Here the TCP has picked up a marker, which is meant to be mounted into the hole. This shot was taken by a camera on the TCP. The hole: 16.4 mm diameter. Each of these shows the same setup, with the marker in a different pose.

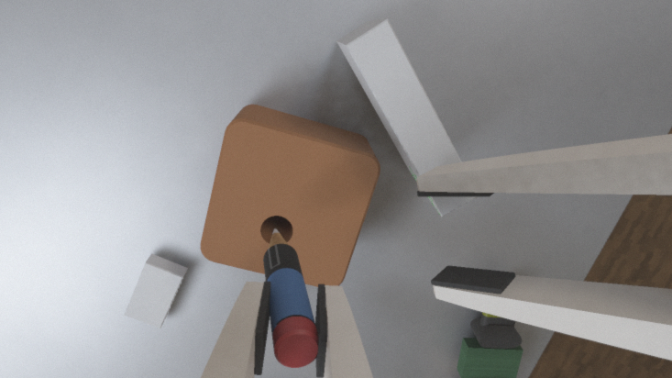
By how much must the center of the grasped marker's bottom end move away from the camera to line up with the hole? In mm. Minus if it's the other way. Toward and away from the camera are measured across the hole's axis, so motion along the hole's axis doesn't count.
+6.9
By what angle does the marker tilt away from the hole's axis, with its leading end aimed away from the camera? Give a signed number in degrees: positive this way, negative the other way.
-1
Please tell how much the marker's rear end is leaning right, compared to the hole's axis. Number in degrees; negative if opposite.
+8
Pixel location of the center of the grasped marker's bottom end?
(275, 230)
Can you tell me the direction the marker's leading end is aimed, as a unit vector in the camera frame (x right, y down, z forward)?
[-0.18, -0.39, 0.91]

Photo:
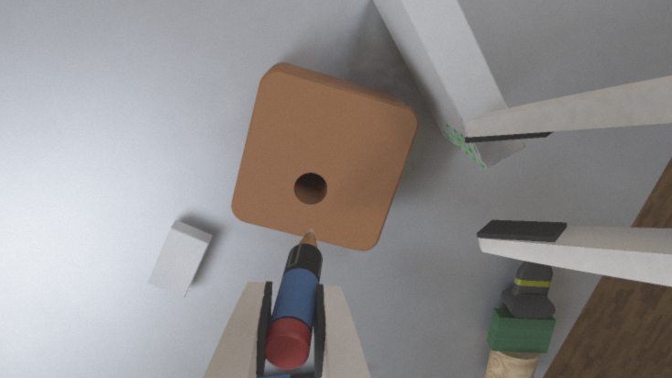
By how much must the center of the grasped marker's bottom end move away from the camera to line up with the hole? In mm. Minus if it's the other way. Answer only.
-15.2
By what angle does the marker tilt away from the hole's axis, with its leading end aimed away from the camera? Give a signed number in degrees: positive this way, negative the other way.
-3
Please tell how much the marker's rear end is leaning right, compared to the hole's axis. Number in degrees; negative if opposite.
-5
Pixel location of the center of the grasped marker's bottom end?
(311, 229)
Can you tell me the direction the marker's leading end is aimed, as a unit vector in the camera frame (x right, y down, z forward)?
[0.06, -0.40, 0.92]
